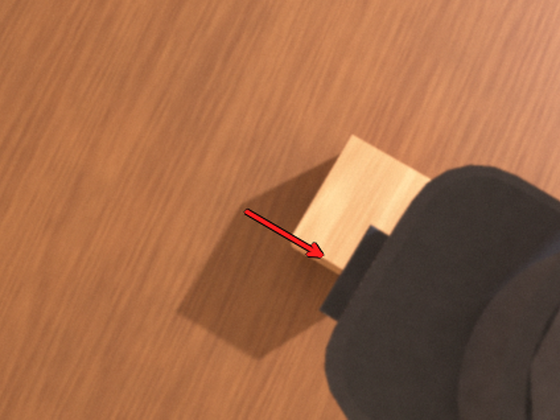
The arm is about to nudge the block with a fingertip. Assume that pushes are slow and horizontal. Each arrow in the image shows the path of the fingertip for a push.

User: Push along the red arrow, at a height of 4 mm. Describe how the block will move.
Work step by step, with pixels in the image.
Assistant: The push goes from [246, 211] to [320, 254].
In the image, it goes mostly right.
The center of mass is at [359, 214].
The push's line passes below the center of mass.
Pushing right, below the center of mass, turns it counterclockwise.
Answer: It slides, and turns counterclockwise by about 40° (seen from above).
